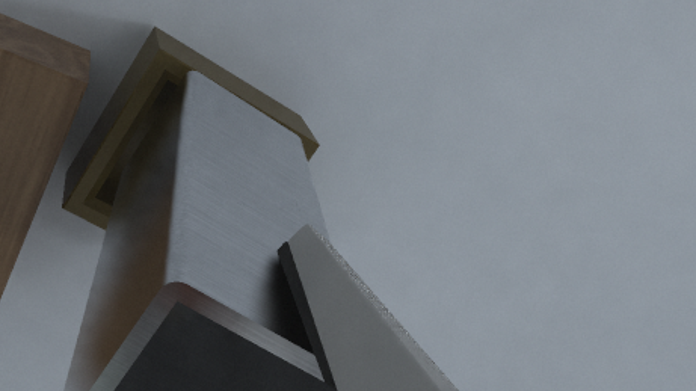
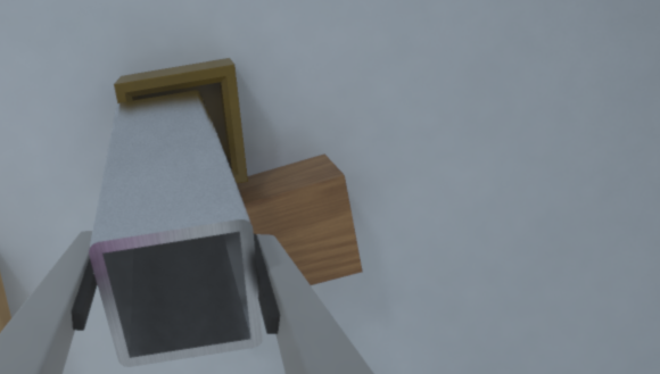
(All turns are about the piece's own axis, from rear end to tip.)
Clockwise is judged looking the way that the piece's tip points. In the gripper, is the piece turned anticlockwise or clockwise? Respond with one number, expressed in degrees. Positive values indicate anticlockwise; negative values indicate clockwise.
+9.8
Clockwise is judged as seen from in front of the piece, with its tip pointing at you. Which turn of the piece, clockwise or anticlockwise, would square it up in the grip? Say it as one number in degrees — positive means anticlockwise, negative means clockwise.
+9.8
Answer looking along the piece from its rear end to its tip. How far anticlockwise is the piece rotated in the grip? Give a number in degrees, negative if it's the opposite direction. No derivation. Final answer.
+9.8
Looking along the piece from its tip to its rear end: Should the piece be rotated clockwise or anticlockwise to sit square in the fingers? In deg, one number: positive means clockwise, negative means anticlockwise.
-9.8
